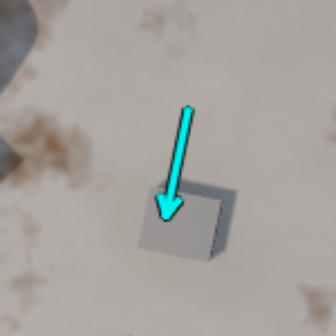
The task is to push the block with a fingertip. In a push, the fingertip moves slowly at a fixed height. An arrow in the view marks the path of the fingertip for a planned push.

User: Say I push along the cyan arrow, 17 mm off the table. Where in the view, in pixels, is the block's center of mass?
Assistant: (181, 223)

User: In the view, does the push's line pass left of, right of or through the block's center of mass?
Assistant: Left of it

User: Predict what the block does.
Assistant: It slides, and turns counterclockwise by about 25° (seen from above).
